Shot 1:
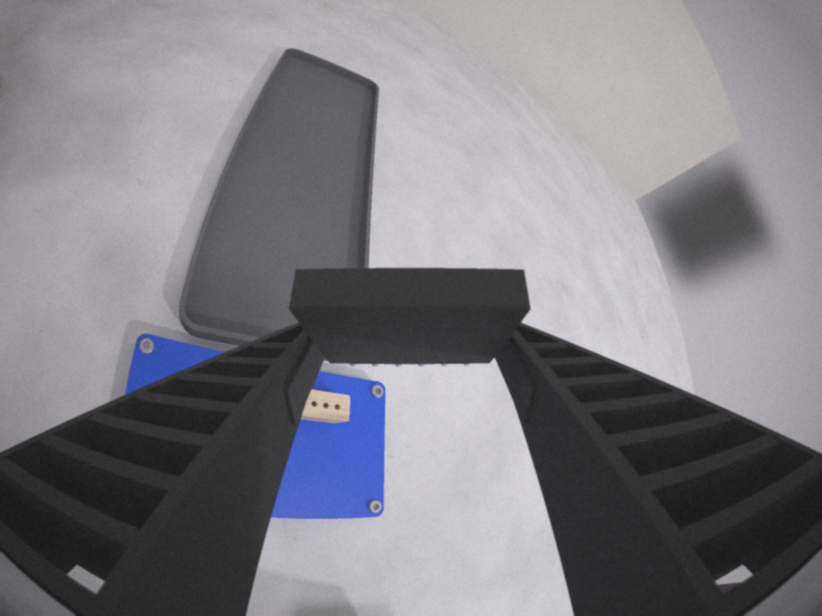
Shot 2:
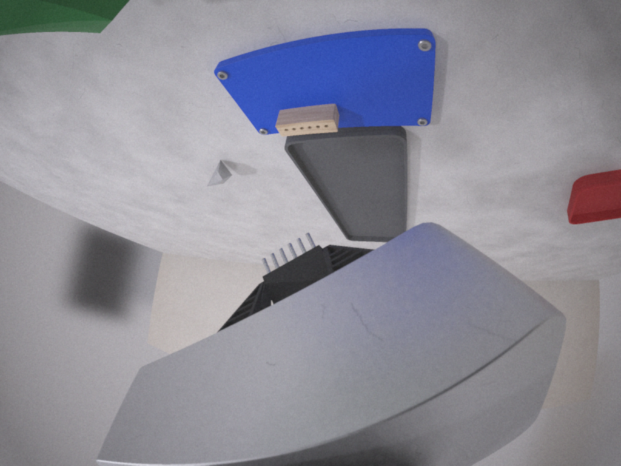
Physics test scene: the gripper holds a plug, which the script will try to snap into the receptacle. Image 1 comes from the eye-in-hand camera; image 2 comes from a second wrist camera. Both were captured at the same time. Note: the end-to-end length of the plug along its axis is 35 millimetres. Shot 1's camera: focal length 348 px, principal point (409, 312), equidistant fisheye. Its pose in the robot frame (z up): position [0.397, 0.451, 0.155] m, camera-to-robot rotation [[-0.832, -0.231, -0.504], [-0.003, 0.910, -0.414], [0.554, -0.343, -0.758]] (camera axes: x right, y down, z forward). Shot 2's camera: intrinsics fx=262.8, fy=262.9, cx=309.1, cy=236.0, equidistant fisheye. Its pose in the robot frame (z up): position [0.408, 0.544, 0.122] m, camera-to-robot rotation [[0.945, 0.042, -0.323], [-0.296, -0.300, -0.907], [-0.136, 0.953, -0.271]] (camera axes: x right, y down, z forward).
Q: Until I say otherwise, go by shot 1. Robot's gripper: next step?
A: Swing the plug's back end 15° down in the image and 31° away from the camera, pivoting on its leading end. Then slide it straight in.
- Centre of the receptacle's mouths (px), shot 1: (308, 402)
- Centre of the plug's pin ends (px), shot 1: (409, 362)
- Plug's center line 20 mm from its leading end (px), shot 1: (409, 329)
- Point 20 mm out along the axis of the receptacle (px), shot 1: (325, 396)
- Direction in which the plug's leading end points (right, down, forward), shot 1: [0.00, 0.41, 0.91]
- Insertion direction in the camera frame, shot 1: [-0.55, 0.34, 0.76]
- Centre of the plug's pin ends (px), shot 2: (284, 246)
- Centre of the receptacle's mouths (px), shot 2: (306, 128)
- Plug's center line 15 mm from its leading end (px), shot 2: (296, 273)
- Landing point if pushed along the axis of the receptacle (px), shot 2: (306, 128)
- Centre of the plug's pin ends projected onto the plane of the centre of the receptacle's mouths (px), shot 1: (308, 402)
